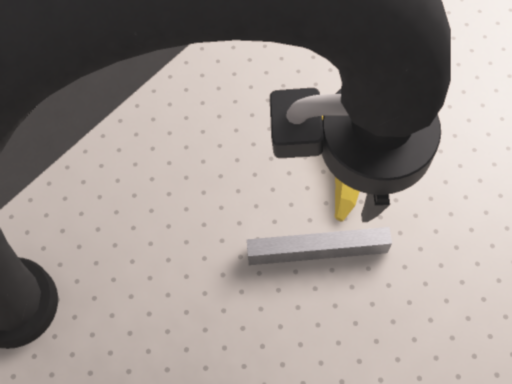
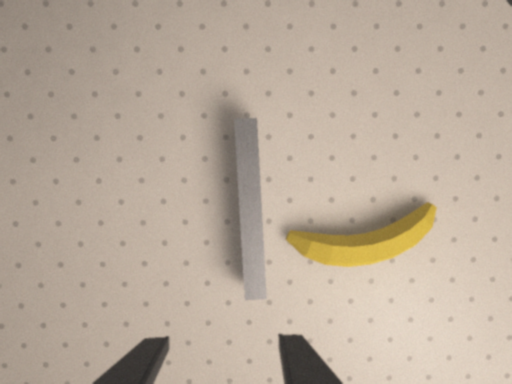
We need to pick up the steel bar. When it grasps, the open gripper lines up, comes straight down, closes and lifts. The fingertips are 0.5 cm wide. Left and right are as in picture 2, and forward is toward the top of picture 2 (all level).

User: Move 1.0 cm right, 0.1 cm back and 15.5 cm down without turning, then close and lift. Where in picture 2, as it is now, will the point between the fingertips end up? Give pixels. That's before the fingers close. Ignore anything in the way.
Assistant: [252, 237]

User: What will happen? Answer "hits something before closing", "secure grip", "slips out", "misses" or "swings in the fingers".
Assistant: secure grip
